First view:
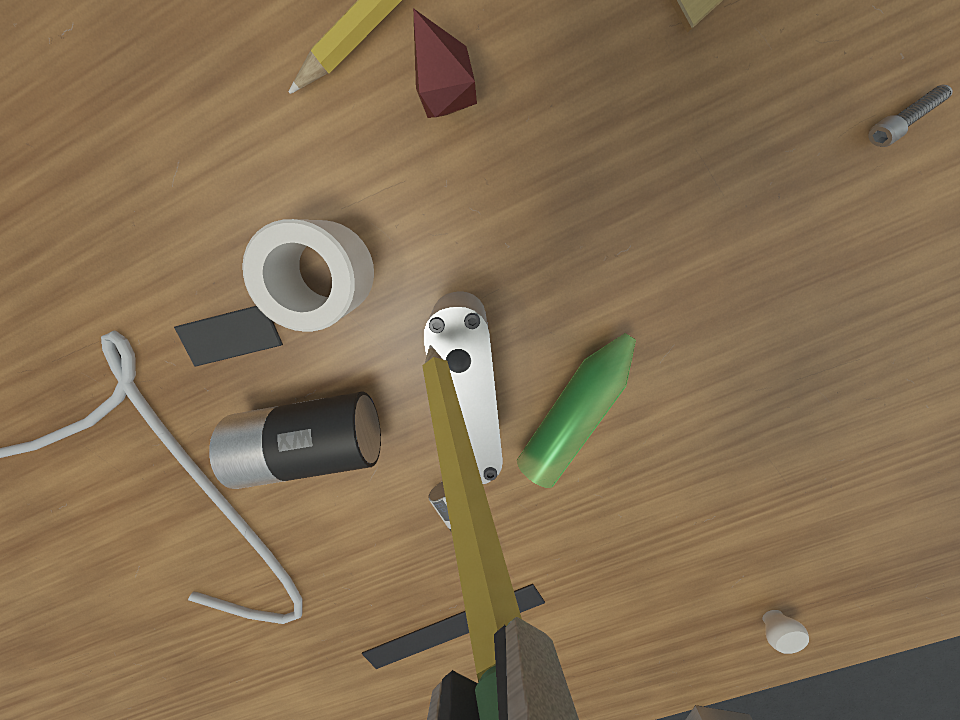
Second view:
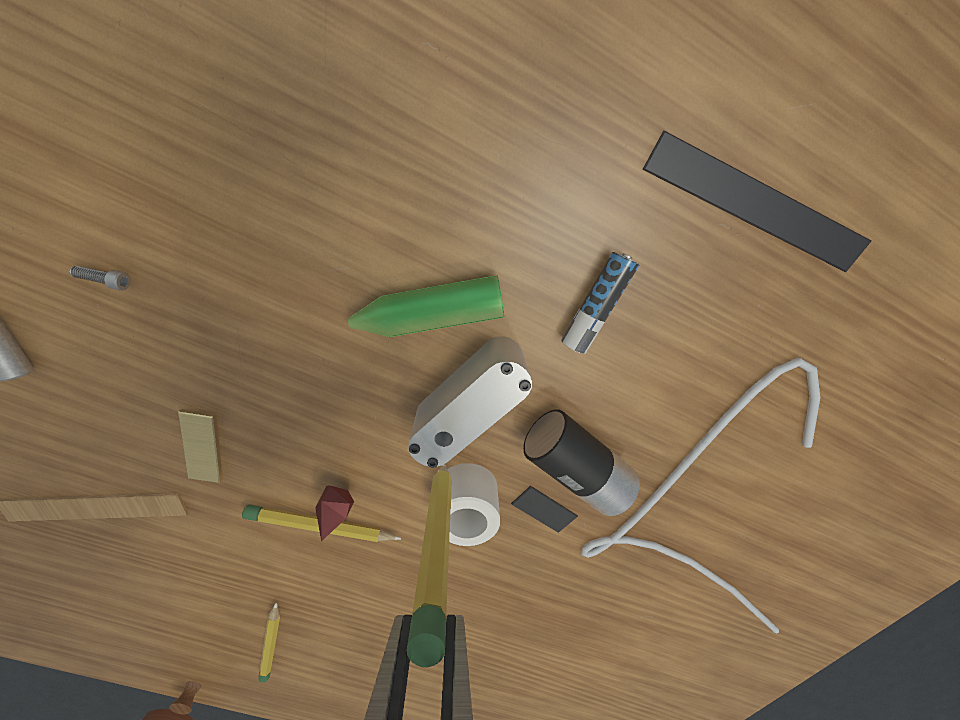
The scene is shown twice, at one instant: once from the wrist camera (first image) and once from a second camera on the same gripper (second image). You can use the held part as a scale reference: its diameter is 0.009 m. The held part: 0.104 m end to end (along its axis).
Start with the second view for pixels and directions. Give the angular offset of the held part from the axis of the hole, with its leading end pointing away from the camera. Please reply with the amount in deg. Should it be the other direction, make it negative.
16
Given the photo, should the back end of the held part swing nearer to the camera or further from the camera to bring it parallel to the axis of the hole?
Further
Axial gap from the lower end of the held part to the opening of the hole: 5.2 mm
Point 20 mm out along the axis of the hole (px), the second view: (440, 465)
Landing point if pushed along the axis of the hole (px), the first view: (431, 341)
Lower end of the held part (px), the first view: (430, 346)
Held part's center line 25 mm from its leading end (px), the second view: (441, 489)
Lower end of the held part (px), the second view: (443, 465)
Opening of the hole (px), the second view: (443, 439)
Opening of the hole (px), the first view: (458, 361)
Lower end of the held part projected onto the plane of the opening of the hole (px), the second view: (444, 458)
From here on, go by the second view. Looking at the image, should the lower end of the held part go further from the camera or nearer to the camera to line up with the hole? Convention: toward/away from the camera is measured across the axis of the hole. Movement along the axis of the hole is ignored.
Nearer
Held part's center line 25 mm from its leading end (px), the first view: (439, 387)
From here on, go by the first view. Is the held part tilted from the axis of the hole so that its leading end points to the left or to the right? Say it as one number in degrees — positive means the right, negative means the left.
-13
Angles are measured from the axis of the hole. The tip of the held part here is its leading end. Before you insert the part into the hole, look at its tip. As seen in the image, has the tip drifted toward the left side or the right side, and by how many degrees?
The left side, 13 degrees
